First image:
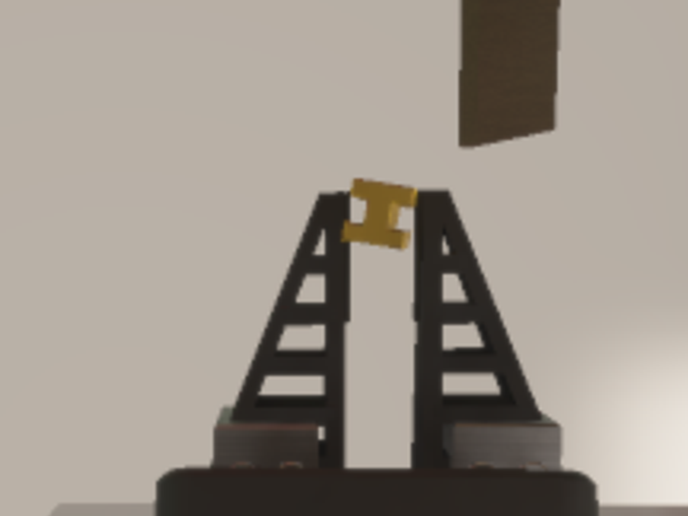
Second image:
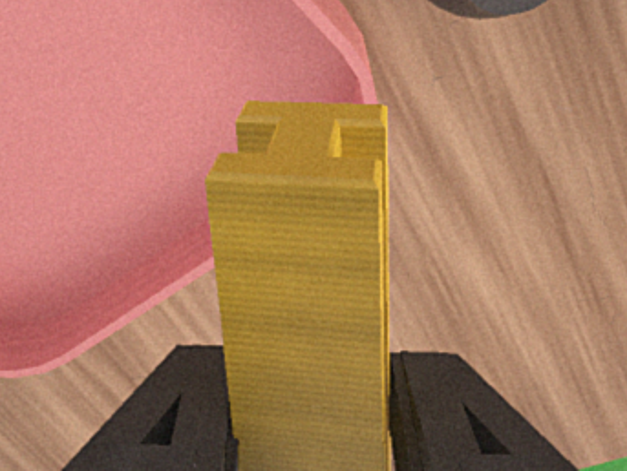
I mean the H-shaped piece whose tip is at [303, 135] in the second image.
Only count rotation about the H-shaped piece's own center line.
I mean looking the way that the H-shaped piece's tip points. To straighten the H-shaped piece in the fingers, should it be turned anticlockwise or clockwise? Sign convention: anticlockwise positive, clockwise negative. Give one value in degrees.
-10

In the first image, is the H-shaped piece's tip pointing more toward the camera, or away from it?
toward

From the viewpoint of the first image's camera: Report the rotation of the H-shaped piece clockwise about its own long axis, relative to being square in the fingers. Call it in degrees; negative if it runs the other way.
10
